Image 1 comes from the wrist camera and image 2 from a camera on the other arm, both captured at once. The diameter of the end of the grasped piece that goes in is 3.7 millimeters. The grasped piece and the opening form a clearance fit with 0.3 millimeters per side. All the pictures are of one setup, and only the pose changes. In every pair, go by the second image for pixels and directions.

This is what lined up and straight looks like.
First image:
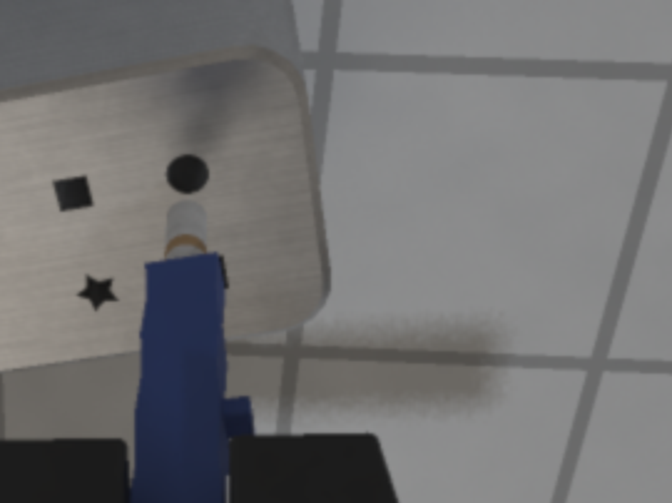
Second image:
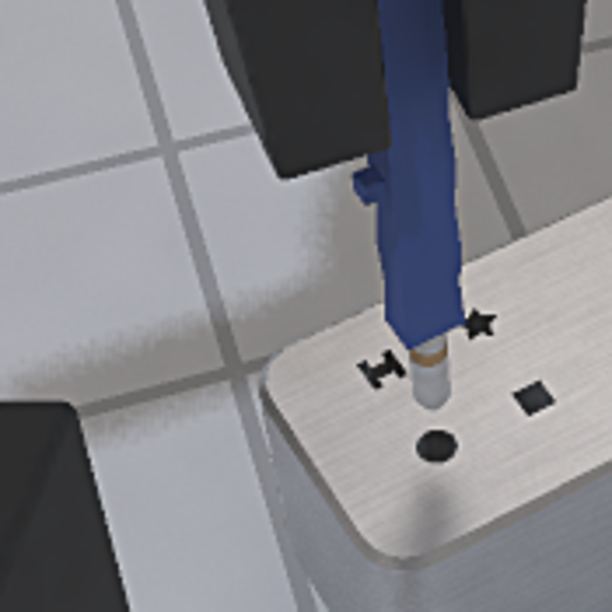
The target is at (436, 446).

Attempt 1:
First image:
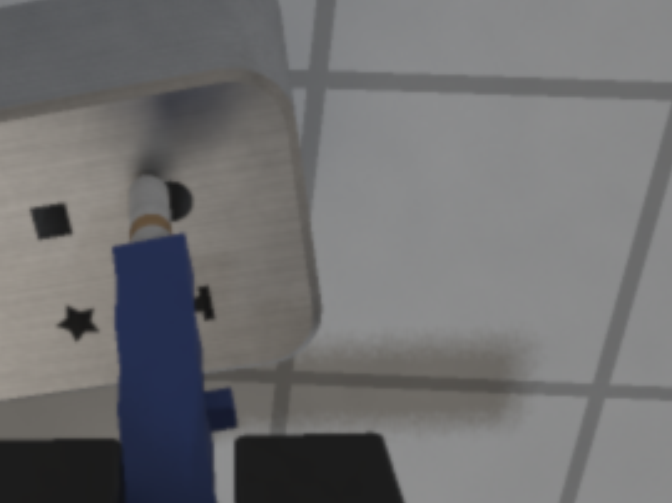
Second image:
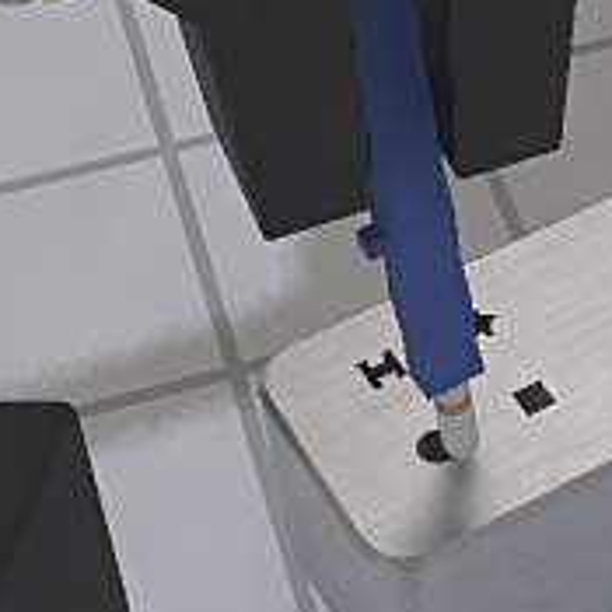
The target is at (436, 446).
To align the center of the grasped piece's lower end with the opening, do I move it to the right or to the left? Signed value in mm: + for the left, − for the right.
3

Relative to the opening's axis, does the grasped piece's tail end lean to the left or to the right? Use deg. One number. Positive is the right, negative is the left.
-5

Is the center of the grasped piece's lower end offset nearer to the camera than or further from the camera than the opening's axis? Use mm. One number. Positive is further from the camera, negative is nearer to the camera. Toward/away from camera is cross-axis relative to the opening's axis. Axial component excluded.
-1

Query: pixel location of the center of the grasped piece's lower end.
(463, 451)

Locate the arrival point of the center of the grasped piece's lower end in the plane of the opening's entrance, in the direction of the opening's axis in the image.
(464, 456)

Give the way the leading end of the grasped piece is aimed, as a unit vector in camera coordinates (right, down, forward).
[0.10, 0.64, 0.77]

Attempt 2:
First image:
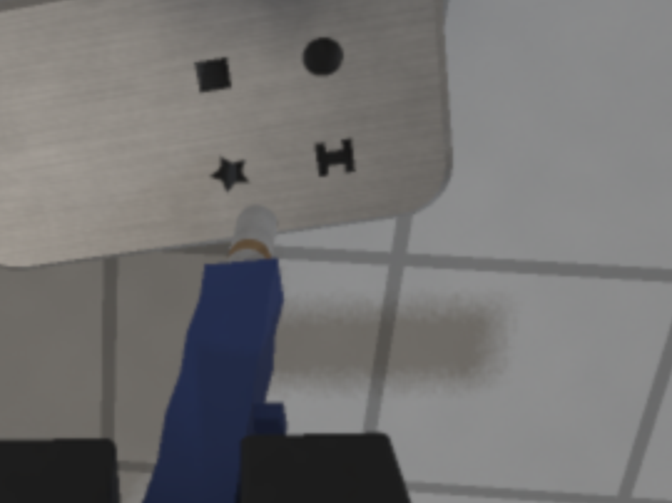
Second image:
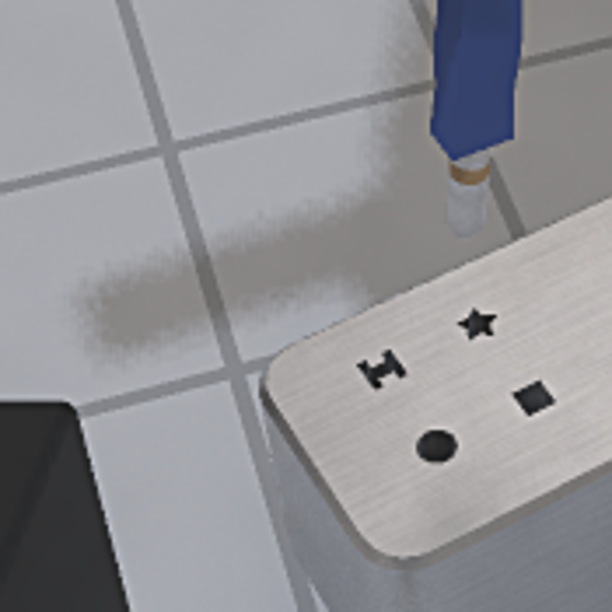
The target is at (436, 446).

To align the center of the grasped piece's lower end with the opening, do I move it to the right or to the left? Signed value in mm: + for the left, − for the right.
4

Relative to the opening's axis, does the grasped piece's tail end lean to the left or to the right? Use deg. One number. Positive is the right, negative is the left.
5

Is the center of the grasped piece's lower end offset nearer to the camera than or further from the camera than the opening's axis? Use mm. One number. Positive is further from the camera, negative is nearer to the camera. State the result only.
8

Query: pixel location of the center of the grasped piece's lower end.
(464, 232)

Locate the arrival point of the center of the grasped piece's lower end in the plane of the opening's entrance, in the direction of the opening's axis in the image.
(473, 382)

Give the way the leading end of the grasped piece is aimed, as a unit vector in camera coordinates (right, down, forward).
[-0.08, 0.63, 0.77]

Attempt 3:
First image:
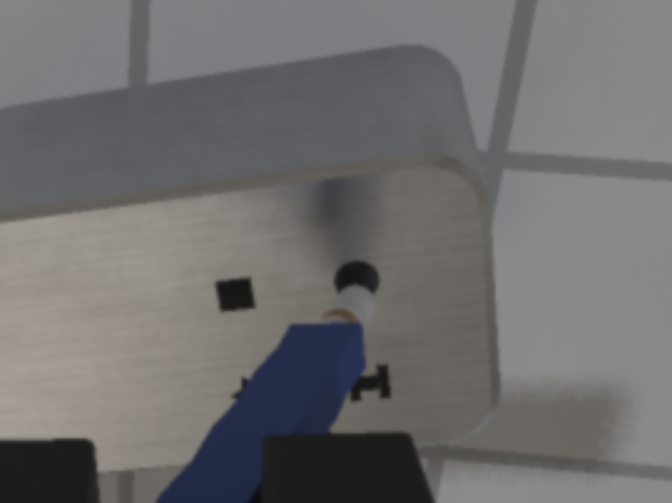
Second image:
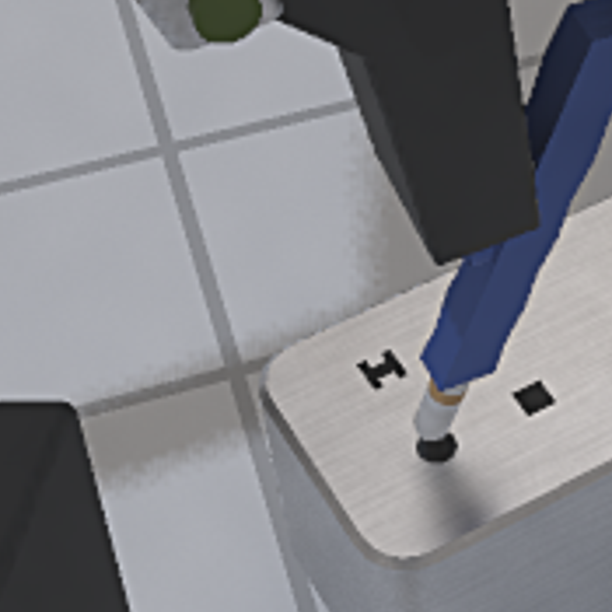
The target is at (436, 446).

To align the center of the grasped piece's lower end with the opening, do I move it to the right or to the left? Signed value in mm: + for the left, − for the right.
-1

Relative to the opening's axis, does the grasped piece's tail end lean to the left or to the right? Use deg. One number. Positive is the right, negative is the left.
16

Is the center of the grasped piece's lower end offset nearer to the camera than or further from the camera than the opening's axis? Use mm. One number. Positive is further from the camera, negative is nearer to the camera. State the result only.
1

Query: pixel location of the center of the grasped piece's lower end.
(427, 433)

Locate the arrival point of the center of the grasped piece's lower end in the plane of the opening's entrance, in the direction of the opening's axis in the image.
(427, 435)

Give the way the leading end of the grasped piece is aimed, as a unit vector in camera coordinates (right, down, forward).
[-0.27, 0.55, 0.79]

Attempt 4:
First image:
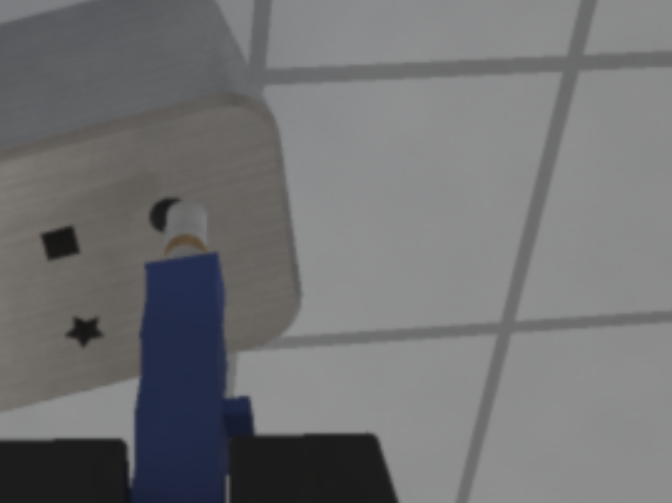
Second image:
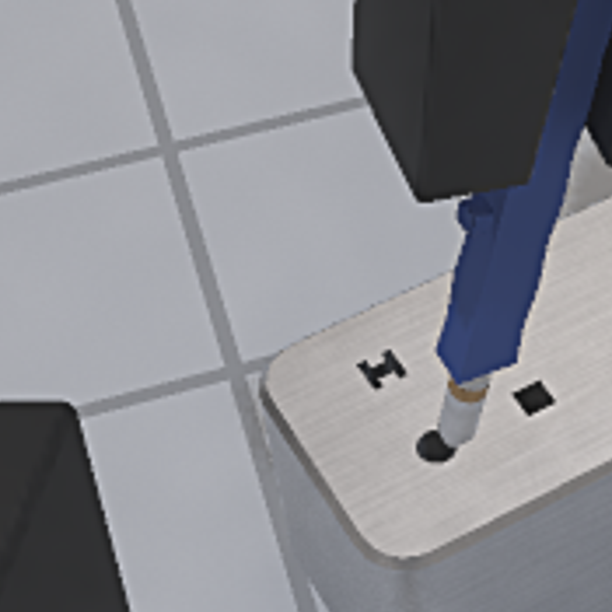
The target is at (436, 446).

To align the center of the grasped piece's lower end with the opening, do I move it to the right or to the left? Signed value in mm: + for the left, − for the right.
2

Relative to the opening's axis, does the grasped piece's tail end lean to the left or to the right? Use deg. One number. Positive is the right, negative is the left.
11

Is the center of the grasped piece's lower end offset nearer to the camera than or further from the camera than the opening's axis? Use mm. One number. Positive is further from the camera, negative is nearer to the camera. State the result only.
-6

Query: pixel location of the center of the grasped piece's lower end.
(454, 438)

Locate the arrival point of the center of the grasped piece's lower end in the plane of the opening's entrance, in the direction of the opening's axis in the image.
(458, 495)

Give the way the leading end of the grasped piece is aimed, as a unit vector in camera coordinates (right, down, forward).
[-0.19, 0.61, 0.77]
